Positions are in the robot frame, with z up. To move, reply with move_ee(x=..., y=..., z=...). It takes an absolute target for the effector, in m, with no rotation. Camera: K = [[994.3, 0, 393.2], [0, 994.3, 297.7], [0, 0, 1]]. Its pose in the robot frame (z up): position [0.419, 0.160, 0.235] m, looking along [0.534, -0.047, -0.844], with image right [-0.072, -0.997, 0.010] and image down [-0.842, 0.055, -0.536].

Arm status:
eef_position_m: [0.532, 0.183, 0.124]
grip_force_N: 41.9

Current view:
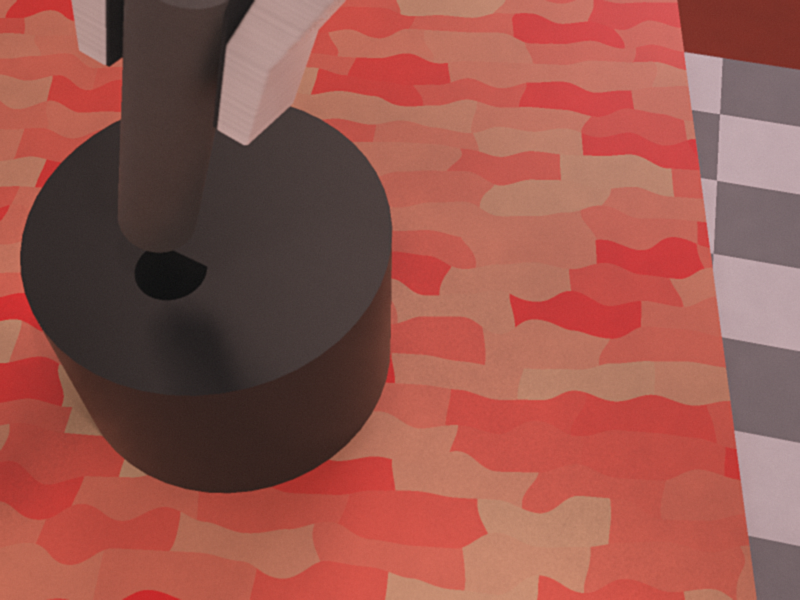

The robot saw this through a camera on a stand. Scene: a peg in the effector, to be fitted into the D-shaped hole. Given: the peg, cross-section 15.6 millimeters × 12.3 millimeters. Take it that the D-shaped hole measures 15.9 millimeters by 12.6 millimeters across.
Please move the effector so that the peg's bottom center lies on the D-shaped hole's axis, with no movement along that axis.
move_ee(x=0.533, y=0.184, z=0.124)

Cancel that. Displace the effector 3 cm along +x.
move_ee(x=0.562, y=0.183, z=0.124)
